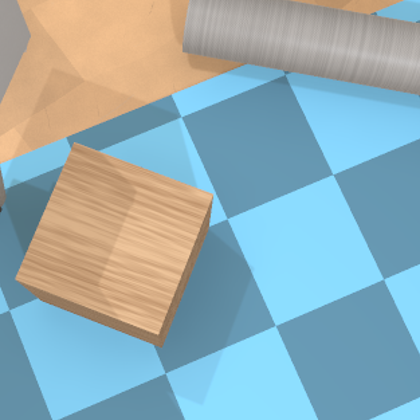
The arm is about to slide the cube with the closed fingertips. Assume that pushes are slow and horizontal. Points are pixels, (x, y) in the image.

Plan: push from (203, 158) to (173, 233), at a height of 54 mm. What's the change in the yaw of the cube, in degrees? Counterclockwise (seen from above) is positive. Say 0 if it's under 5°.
-26
